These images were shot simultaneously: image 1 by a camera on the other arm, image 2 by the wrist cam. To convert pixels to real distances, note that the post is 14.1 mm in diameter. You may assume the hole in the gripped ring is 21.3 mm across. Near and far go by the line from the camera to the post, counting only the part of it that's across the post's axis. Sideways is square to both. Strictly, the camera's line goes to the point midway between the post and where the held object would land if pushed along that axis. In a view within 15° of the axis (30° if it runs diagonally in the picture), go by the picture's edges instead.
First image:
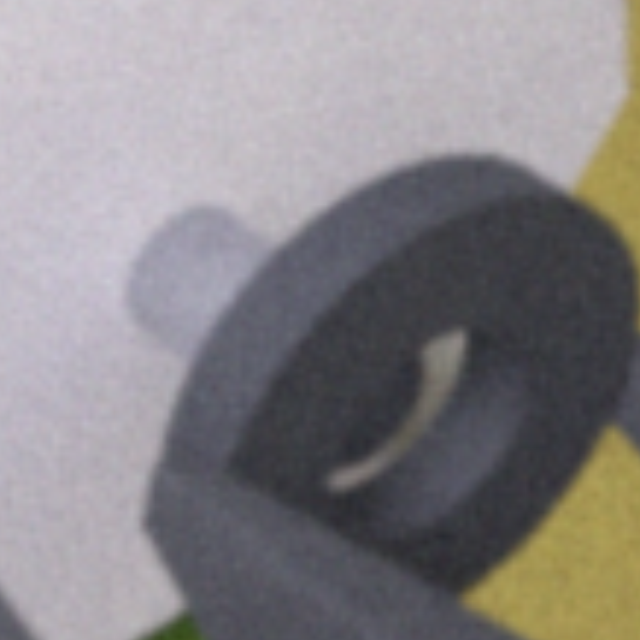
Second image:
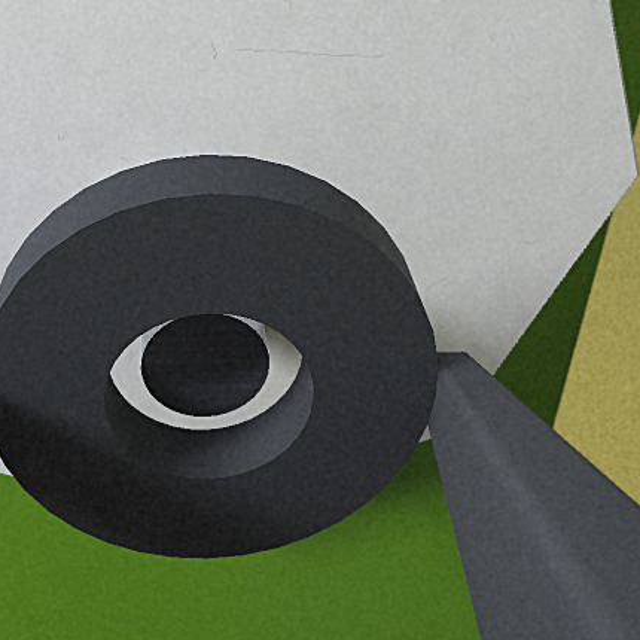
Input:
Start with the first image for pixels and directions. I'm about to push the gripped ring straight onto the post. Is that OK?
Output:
Yes. It's lined up and straight, so push it straight on.
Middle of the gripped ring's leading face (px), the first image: (368, 389)
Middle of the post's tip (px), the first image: (363, 406)
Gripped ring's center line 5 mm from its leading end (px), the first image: (405, 417)
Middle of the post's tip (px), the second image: (205, 366)
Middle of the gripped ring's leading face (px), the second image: (204, 353)
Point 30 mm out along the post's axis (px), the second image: (221, 571)
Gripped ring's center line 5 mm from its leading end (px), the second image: (207, 381)
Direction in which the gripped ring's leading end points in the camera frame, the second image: [-0.01, -0.62, 0.78]
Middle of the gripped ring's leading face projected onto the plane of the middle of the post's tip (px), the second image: (204, 352)
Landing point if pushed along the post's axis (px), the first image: (367, 388)
